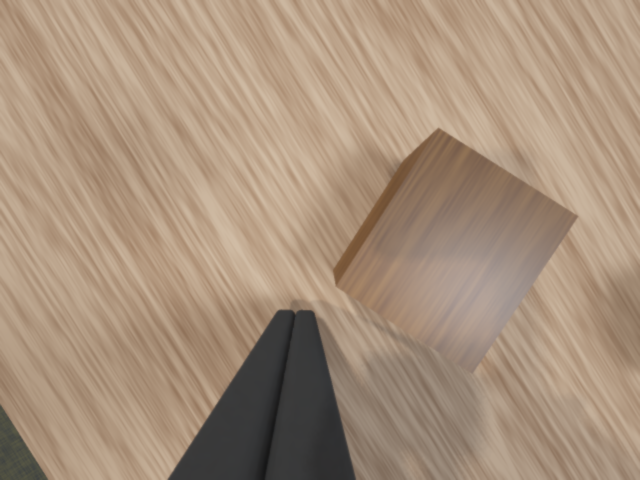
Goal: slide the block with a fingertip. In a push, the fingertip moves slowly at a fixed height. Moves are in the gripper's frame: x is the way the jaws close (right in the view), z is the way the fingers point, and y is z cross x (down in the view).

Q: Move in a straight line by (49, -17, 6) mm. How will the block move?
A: It slides, and turns counterclockwise by about 25° (seen from above).
